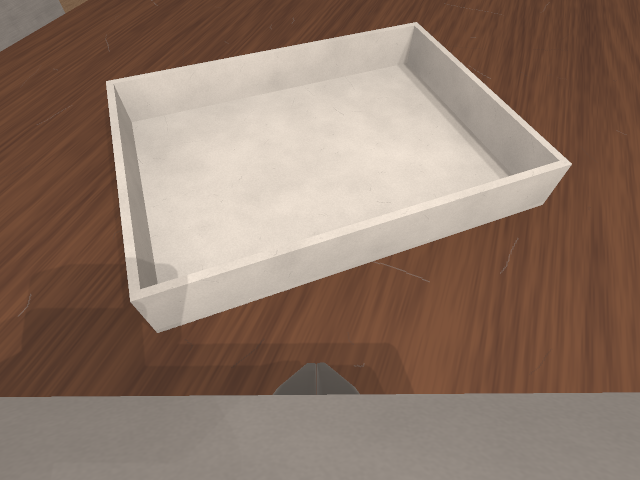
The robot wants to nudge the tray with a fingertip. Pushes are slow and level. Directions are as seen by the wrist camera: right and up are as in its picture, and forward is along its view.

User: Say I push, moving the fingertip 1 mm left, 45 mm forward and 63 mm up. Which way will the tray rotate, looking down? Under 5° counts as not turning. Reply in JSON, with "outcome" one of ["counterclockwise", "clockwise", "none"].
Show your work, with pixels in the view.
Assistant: The push goes from (316, 373) to (316, 211).
In the view, it goes mostly up.
The center of mass is at (317, 150). Projected to the push's height, it's at (317, 140).
The push's line passes through the center of mass.
Pushing up, through the center of mass, slides it with almost no turn.
Answer: {"outcome": "none"}
